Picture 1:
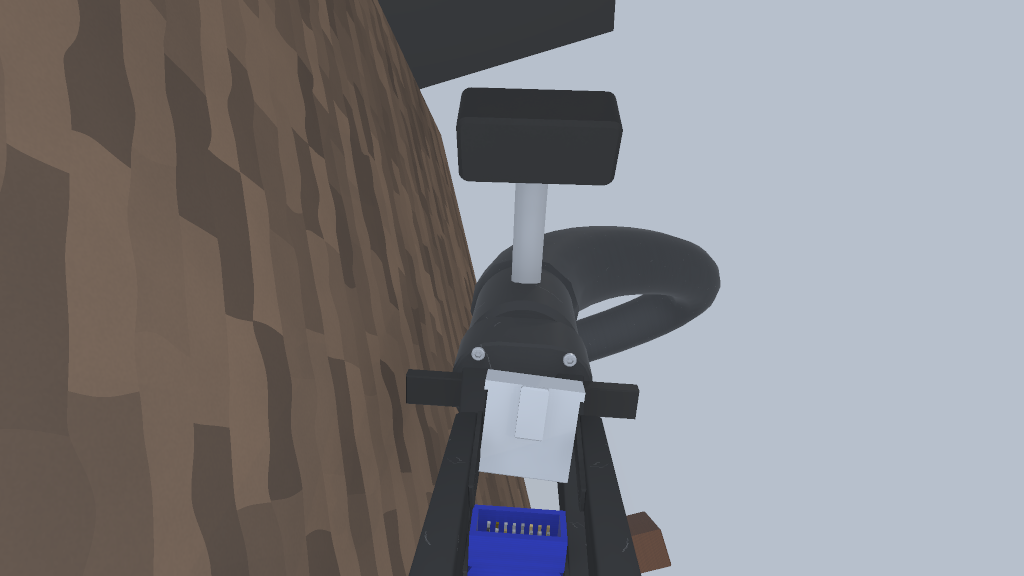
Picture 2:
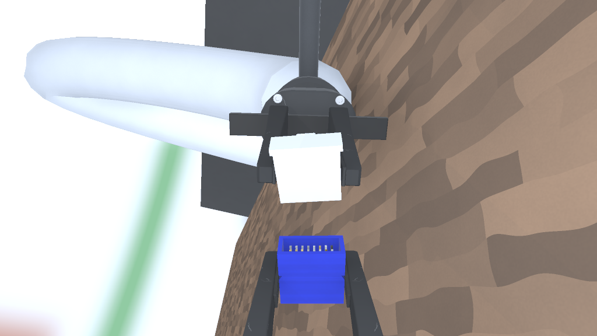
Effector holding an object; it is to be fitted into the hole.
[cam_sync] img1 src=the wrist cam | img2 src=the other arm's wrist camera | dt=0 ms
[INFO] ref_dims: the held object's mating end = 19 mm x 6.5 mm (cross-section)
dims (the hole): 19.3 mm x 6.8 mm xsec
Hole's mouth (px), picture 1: [518, 522]
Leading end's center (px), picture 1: [522, 470]
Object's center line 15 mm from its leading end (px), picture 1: [531, 405]
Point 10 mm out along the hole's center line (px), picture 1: [521, 487]
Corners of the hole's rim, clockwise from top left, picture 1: [478, 509], [559, 514], [561, 536], [475, 530]
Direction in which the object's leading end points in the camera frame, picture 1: [-0.12, 0.98, 0.18]
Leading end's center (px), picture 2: [310, 195]
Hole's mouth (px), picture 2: [311, 244]
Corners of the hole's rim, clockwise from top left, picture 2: [283, 238], [339, 237], [340, 251], [281, 251]
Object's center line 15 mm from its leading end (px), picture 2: [307, 157]
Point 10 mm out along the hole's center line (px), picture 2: [310, 219]
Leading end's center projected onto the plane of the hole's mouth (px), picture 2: [311, 238]
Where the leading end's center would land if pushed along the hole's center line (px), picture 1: [517, 532]
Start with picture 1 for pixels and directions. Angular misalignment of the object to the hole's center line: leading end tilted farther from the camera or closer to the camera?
Closer
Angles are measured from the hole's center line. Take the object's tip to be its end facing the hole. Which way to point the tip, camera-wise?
Away from the camera.
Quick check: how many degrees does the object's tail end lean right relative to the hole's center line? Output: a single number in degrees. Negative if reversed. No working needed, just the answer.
3
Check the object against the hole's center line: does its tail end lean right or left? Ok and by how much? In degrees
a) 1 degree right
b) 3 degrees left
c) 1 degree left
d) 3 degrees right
d
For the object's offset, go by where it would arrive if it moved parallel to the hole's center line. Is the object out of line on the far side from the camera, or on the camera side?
On the camera side, 3.0 mm.
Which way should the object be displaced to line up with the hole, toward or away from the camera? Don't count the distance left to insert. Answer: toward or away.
away
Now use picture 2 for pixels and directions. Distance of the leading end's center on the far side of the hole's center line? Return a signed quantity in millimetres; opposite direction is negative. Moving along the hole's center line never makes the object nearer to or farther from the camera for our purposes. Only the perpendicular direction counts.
3.0
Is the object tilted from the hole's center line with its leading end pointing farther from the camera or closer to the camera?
Farther
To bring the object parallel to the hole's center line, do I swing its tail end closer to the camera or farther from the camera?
Farther
